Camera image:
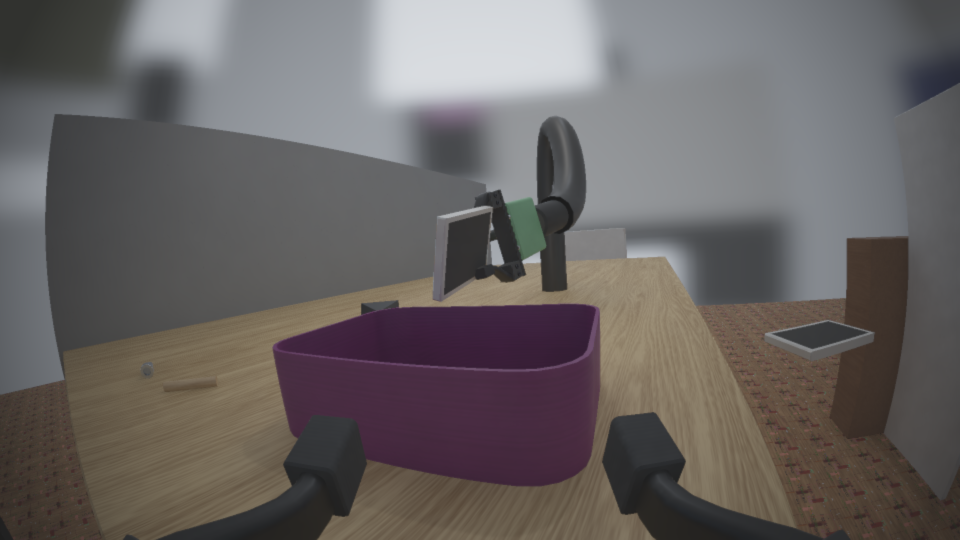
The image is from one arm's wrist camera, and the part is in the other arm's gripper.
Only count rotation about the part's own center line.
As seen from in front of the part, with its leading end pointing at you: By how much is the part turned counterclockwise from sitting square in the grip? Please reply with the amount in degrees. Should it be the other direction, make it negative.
-24

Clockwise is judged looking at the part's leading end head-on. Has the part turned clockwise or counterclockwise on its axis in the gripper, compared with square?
clockwise

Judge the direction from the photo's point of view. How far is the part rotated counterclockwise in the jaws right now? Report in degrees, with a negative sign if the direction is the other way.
-24
